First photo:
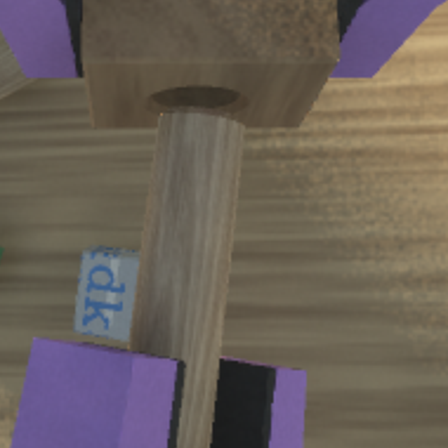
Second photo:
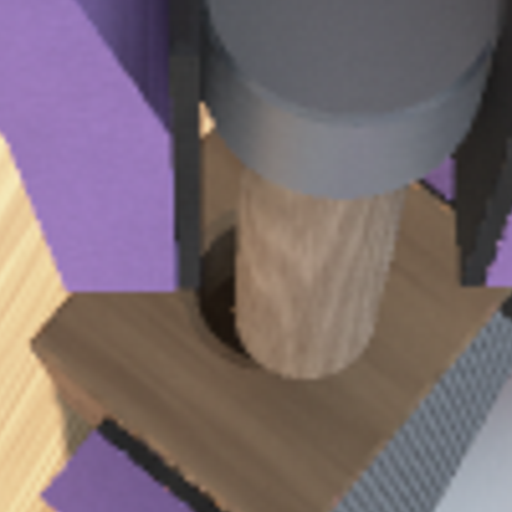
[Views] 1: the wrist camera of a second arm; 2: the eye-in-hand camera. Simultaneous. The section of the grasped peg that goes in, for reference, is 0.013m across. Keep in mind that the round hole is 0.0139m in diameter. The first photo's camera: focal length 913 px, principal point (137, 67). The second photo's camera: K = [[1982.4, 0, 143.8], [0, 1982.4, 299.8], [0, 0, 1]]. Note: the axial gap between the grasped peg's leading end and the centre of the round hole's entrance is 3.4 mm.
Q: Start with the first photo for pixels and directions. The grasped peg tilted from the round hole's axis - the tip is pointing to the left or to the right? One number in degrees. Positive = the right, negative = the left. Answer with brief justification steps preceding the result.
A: Tip at (202, 115)
30 mm back along its center line: (177, 320)
If it were straight, that would be at (208, 322)
The difference has a component of 30.9 px to the left
At about 7.14 px/mm, that's 30.9 / 7.14 = 4.3 mm
Its tail end leans asin(4.3 / 30) = 8° that way, so its tip points to the right
Answer: 8

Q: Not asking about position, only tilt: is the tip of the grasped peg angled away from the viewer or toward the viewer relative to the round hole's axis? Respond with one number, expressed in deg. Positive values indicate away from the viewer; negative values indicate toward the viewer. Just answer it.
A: -5

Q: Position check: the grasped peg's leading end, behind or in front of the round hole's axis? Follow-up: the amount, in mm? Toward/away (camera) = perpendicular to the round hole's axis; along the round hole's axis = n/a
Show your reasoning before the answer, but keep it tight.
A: Tip at (202, 115), round hole at (196, 103)
Gap along the axis ≈ 3.4 mm
Pushed straight in, it lands at (202, 93)
Its miss has a component of 9.6 px toward the viewer
Scale that way ≈ 2.07 px/mm
Offset = 9.6 / 2.07 = 4.6 mm
Answer: 4.6 mm in front

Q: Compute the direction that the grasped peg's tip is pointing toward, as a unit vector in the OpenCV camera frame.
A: [0.14, -0.96, 0.25]

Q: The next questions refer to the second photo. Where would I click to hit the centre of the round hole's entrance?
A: (268, 285)

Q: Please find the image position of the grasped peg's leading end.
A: (303, 316)

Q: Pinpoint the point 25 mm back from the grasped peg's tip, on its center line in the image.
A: (318, 215)

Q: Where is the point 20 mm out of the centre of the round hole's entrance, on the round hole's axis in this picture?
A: (274, 244)

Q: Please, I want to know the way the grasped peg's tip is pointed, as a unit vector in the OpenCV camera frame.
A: [0.03, 0.34, 0.94]

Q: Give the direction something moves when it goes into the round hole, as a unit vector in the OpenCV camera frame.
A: [0.04, 0.17, 0.98]

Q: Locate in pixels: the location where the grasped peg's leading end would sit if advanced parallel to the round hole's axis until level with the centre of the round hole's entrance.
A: (302, 321)

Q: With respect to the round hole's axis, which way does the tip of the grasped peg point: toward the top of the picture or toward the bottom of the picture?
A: Down

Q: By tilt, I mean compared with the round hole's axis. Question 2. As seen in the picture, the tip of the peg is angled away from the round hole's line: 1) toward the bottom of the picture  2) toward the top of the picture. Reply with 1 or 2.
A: 1

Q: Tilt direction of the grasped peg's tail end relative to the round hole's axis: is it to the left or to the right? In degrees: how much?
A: 0 deg
